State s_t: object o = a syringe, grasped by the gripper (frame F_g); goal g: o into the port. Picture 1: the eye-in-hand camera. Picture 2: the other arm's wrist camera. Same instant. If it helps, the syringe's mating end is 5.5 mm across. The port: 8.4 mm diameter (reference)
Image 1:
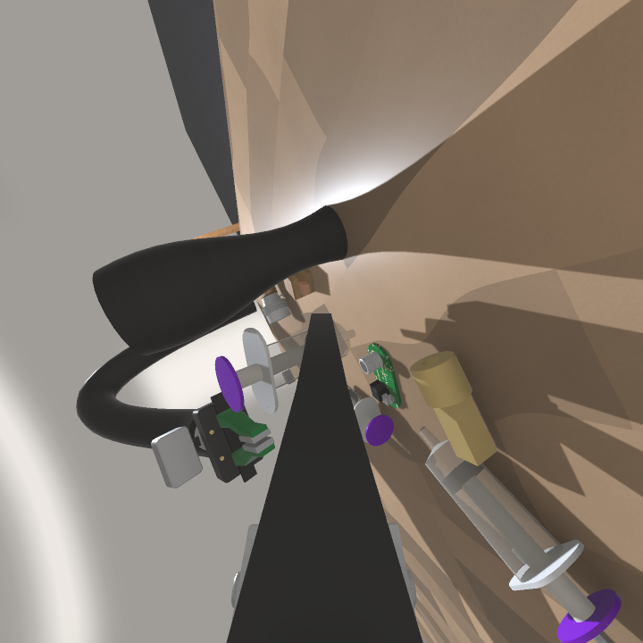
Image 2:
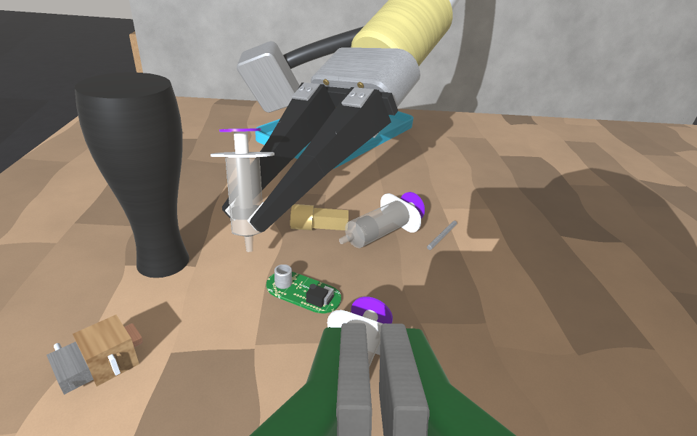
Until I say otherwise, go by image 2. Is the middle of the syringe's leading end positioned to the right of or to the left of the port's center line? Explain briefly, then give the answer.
Tip at (249, 251), port at (283, 269)
Gap along the axis ≈ 1.8 mm
Pushed straight in, it lands at (249, 253)
Its miss has a component of 32.4 px left
Scale that way ≈ 1.57 px/mm
Offset = 32.4 / 1.57 = 20.6 mm
Final answer: Left
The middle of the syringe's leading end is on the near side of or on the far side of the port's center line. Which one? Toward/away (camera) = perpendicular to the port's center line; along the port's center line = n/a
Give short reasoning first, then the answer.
Image 2: tip at (249, 251), port at (283, 269)
Image 1: tip at (353, 333), port at (363, 366)
Let g be the gap along the axis, d the offset away from image 2's camera, and s the offset to the right in image 2
s ≈ -20.6 mm
In image 2 it looks 12.9 mm out along the axis: 0.76 g + 0.65 d + 0.03 s = 12.9
In image 1 it looks -4.7 mm out along the axis: 0.94 g - 0.34 d = -4.7
Solving: g = 1.8 mm, d = 18.7 mm
Final answer: Far side
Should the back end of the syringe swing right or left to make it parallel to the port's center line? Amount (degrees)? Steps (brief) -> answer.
Tip at (249, 251)
50 mm back along its center line: (243, 175)
If it were straight, that would be at (245, 184)
The difference has a component of 1.8 px left
At about 1.68 px/mm, that's 1.8 / 1.68 = 1.1 mm
Its back end leans asin(1.1 / 50) = 1° that way, so its tip points right
Final answer: Right, 1°
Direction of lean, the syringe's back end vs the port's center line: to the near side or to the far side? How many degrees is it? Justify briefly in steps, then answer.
If it were straight, the syringe would be seen about 52° from end-on
It's seen about 74° from end-on
Its back end leans 74 - 52 = 22° to the far side, so its tip points to the near side
Final answer: Far side, 22°
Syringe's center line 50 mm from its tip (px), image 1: (283, 361)
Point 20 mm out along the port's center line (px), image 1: (337, 381)
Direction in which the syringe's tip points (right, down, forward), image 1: [0.75, -0.26, 0.60]
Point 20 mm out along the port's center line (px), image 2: (282, 244)
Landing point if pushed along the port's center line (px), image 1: (355, 331)
